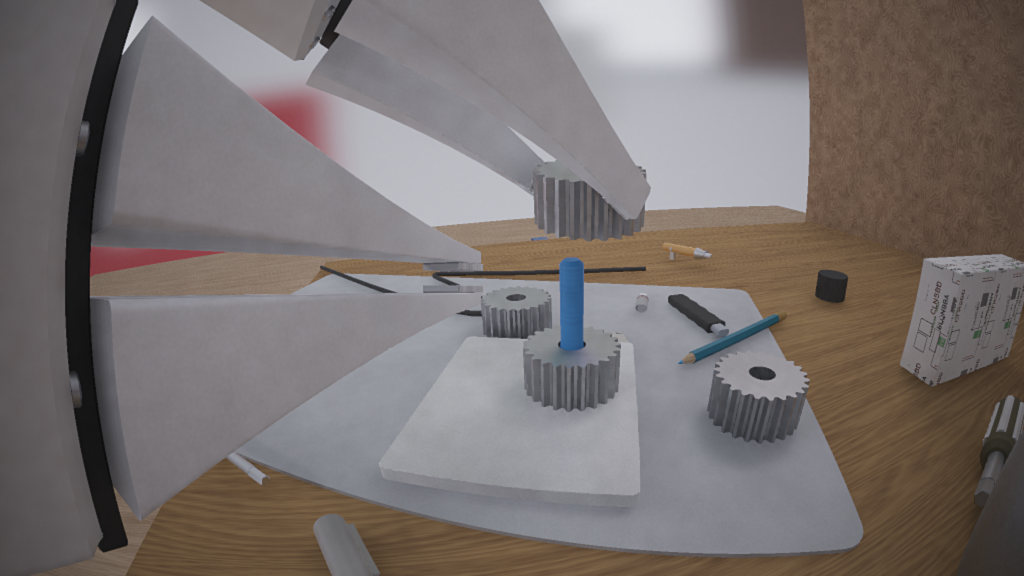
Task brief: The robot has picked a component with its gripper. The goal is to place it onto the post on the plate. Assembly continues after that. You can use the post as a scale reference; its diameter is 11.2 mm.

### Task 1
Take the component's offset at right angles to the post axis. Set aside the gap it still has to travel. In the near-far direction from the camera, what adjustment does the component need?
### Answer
Move it farther from the camera.

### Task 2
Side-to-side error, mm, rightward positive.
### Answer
8 mm

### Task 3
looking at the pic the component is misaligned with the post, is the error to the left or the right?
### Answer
to the right

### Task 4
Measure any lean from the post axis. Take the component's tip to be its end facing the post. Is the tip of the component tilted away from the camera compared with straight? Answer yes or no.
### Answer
yes

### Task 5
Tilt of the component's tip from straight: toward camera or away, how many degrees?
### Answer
Away, 9°
